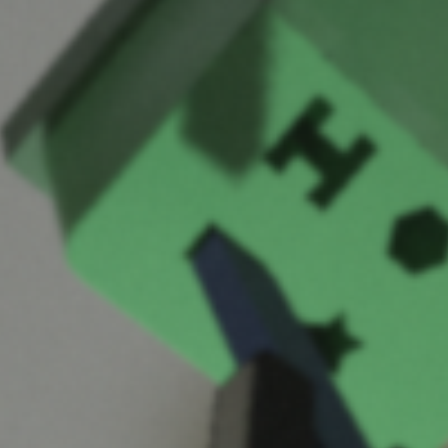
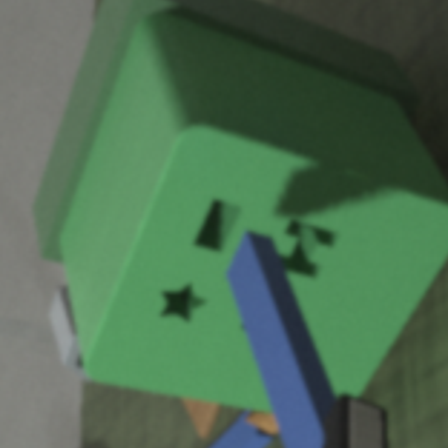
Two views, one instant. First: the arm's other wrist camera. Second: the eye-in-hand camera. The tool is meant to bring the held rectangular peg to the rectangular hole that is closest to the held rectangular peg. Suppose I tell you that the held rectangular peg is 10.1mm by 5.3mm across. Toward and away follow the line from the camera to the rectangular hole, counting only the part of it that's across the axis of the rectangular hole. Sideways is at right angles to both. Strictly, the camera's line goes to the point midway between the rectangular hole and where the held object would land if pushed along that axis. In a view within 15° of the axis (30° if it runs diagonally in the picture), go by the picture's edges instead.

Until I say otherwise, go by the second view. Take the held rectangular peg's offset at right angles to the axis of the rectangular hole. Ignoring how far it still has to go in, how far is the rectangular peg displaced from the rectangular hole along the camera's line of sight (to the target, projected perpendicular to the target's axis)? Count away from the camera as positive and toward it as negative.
-1.5 mm
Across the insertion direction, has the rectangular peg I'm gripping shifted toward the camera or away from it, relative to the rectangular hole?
It has shifted toward the camera.
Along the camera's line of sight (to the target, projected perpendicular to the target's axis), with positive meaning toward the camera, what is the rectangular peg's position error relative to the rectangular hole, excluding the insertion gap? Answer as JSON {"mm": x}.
{"mm": 1.5}
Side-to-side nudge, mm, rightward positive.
-3.7 mm
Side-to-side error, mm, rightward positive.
3.7 mm
